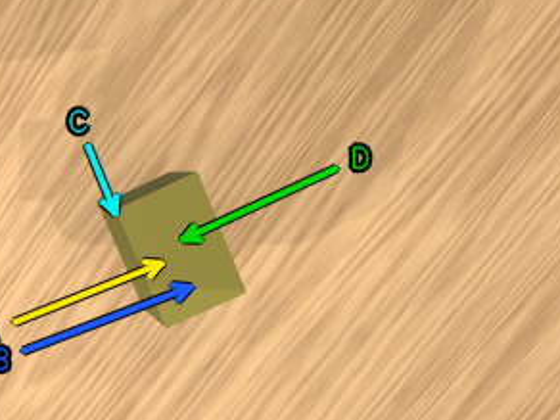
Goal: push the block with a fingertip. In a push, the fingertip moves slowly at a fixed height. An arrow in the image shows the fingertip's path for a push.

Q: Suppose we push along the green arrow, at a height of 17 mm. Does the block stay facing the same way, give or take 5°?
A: Yes.
